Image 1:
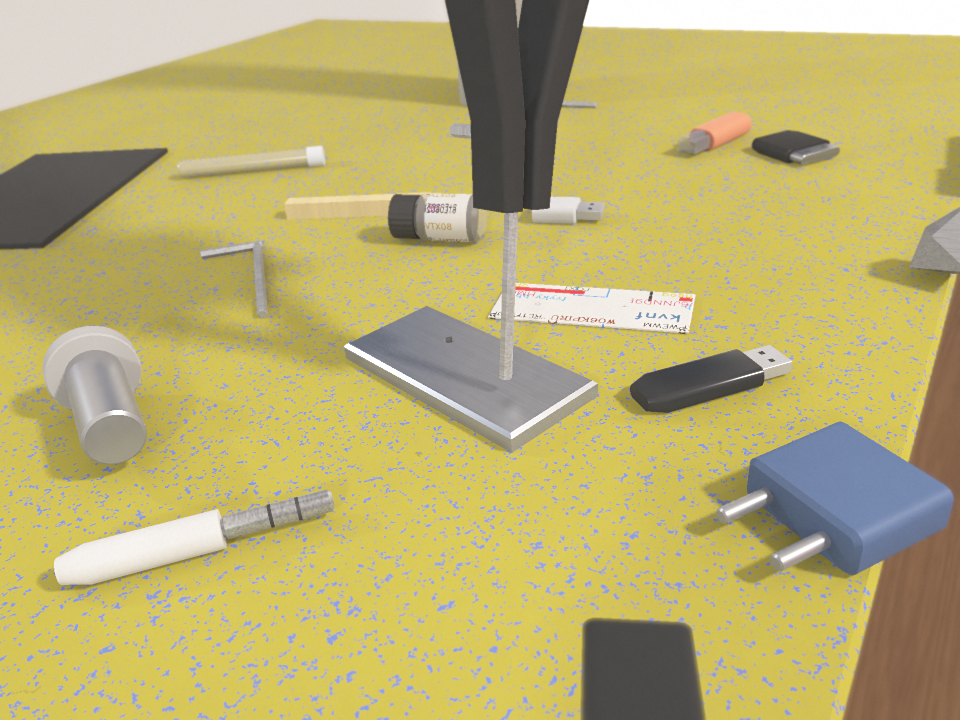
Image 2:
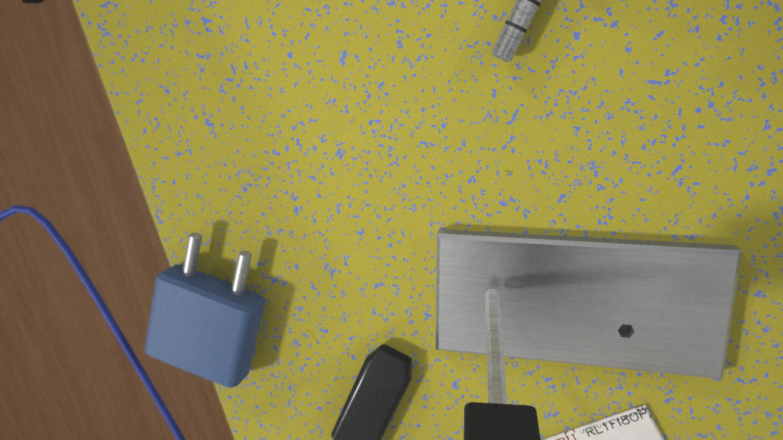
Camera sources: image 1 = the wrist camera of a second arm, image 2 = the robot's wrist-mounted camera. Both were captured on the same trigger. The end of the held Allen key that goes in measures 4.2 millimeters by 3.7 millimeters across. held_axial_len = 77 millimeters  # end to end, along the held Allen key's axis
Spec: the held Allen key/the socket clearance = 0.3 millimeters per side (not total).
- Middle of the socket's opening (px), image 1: (449, 339)
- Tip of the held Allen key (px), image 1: (505, 378)
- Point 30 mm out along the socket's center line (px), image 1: (441, 263)
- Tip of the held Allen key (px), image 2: (492, 293)
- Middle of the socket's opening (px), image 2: (626, 331)
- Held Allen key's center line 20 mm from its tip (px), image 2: (494, 336)
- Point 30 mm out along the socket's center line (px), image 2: (645, 383)
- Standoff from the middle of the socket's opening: 5.0 mm
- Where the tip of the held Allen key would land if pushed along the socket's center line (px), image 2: (493, 287)
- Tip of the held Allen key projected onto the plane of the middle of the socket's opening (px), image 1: (506, 391)

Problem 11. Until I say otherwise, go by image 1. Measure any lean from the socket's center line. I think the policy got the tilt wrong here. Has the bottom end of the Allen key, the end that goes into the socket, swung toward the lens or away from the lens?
toward

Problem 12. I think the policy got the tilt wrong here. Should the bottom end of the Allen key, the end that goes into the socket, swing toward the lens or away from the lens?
away

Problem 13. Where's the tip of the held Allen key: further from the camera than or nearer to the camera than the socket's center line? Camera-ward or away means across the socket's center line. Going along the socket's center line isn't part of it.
Nearer

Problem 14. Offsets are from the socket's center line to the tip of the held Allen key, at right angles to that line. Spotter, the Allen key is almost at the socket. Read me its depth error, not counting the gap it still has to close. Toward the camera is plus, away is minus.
+36.9 mm

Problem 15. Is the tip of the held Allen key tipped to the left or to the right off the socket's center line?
Left

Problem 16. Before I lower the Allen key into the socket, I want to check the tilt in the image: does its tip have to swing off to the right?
Yes

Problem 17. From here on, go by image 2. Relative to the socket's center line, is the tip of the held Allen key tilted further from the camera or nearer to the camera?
Nearer

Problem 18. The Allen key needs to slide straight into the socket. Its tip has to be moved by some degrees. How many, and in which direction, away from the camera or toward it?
14 degrees, away from the camera.
